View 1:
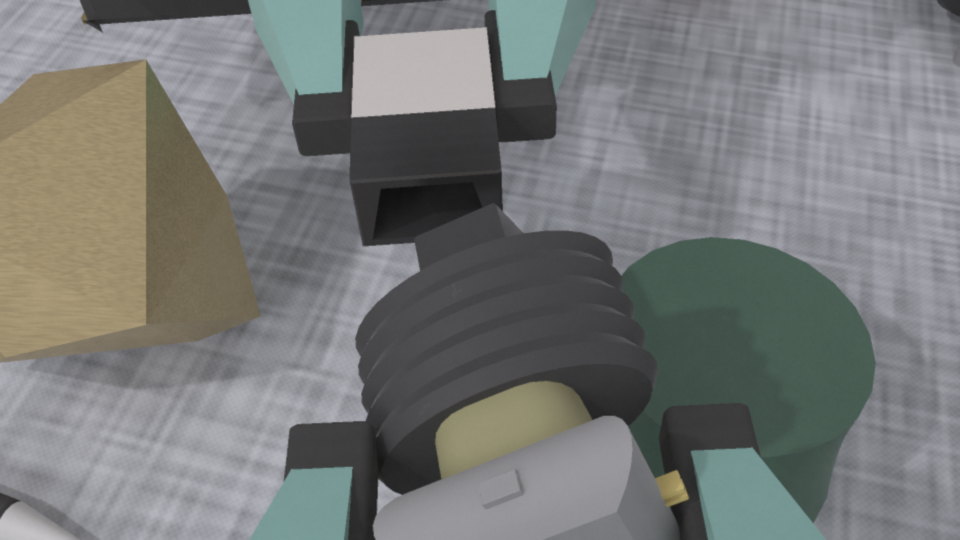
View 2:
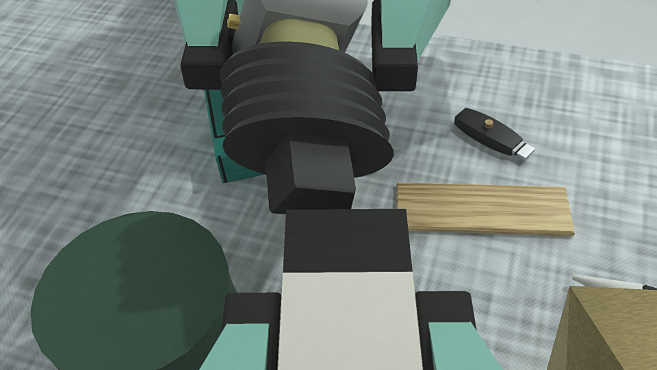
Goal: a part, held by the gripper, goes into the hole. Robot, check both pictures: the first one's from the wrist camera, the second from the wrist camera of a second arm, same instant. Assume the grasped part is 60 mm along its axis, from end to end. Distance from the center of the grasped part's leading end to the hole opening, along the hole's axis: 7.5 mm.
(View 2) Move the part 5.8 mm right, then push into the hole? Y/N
No. Tilt the part's rear end 7 degrees right and 7 degrees away from the camera, pivoting on its leading end. Turn it 19 degrees clockwise, as seen from its rear end. Then make that move, and push it straight in.
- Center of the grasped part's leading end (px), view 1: (467, 241)
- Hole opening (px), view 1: (429, 211)
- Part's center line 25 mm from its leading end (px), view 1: (496, 358)
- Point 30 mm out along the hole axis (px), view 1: (435, 362)
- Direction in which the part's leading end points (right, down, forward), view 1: [-0.17, -0.67, 0.72]
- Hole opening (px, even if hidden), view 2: (345, 231)
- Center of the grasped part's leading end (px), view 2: (318, 203)
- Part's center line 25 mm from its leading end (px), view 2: (306, 115)
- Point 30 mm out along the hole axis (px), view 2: (343, 131)
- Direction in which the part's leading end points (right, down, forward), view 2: [0.12, 0.82, -0.56]
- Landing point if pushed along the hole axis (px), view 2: (317, 231)
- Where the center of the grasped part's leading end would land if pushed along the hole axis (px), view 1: (464, 207)

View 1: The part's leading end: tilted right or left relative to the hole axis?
Left

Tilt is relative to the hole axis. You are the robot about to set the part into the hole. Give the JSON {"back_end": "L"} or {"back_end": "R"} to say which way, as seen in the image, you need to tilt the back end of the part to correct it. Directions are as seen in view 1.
{"back_end": "L"}
